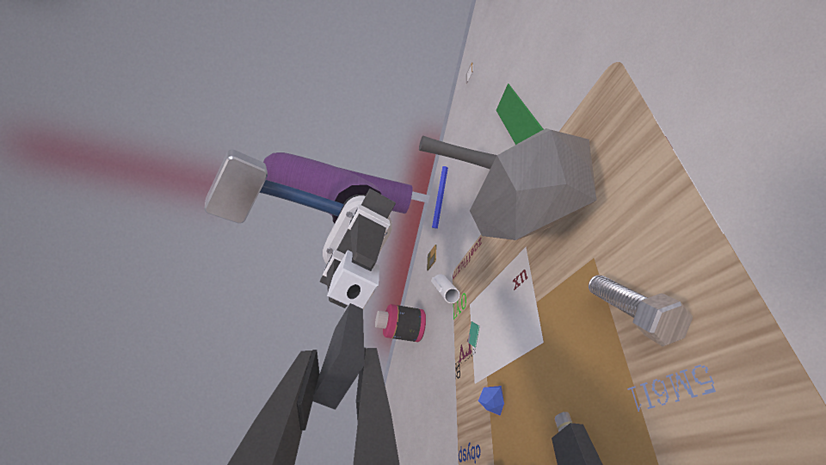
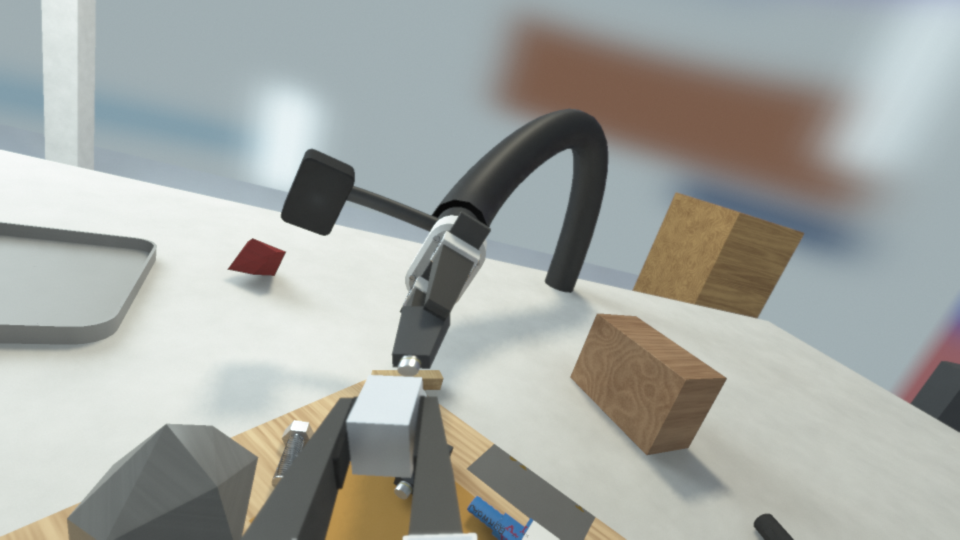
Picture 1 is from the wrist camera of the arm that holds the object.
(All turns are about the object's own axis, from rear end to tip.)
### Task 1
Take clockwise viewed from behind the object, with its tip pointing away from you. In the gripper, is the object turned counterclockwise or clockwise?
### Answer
Clockwise
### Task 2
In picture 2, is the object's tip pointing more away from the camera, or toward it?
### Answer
Toward
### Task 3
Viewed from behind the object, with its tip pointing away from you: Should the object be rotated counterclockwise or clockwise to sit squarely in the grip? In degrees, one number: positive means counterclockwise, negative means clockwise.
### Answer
30.5
